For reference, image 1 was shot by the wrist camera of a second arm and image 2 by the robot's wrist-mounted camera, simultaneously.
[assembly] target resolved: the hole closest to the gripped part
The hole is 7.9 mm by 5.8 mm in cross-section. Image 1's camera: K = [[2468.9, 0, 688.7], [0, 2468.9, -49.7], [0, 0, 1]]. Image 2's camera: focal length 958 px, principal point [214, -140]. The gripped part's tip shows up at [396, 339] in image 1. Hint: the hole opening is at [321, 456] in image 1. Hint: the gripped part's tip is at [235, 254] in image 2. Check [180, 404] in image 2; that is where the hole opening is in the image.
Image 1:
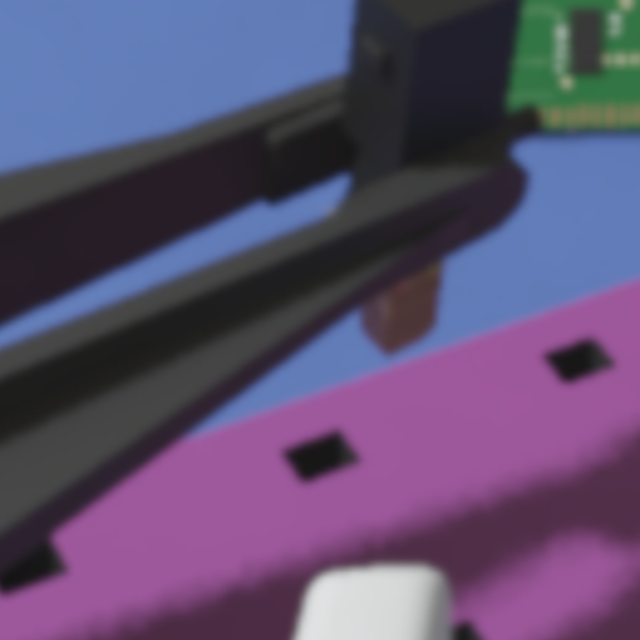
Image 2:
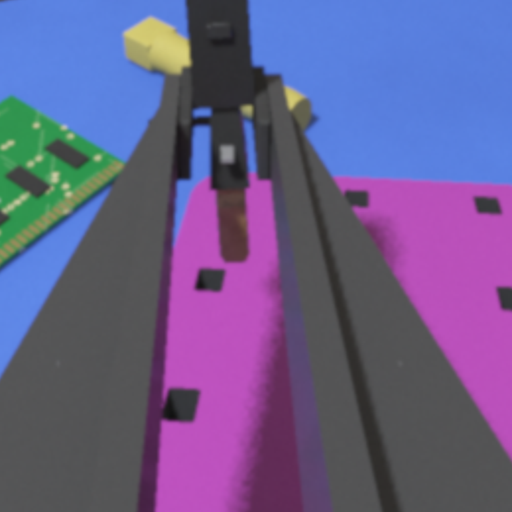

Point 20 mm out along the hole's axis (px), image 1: [336, 333]
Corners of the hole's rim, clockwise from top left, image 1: [278, 450], [340, 427], [363, 462], [301, 485]
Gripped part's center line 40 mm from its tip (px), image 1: [434, 34]
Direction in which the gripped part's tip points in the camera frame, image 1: [-0.16, 0.82, 0.55]
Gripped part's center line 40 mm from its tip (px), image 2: [218, 18]
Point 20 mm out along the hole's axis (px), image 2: [177, 296]
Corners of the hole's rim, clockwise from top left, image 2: [168, 386], [201, 389], [194, 423], [159, 420]
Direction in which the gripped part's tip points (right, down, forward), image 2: [0.07, 0.99, 0.15]
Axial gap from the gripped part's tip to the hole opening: 27.5 mm
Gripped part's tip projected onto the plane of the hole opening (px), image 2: [237, 403]
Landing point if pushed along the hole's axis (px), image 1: [370, 511]
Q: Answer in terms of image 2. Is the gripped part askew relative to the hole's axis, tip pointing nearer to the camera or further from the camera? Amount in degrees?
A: Nearer, 1 deg
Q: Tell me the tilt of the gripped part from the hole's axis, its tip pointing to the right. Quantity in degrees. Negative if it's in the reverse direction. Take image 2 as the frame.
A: +3
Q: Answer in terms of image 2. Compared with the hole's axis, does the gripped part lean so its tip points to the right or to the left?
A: Right
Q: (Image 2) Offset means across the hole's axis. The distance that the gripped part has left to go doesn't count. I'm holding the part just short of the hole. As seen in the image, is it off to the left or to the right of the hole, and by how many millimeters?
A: To the right, 9.5 mm
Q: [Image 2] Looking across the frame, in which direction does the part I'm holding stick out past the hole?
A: To the right.
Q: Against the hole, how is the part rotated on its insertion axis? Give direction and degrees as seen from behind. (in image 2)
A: Anticlockwise 8°
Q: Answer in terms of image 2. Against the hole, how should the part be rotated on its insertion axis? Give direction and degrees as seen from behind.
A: Clockwise 8°
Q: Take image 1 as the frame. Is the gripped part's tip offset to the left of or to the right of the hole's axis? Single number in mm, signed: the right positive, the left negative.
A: +6.3
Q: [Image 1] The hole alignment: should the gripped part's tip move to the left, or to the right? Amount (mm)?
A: Left, 6.3 mm
